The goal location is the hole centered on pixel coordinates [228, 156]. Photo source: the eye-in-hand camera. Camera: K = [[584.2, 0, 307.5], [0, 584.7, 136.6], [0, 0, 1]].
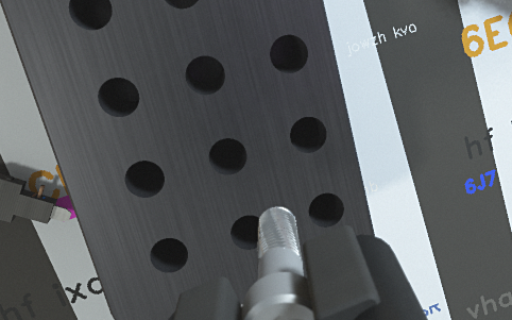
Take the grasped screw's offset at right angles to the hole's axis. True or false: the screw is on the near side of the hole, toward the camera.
False

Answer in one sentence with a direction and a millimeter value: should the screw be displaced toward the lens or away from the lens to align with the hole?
It should be displaced 10.6 mm toward the lens.

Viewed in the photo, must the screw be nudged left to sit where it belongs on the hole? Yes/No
Yes

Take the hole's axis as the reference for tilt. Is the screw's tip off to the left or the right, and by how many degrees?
The right, 6°
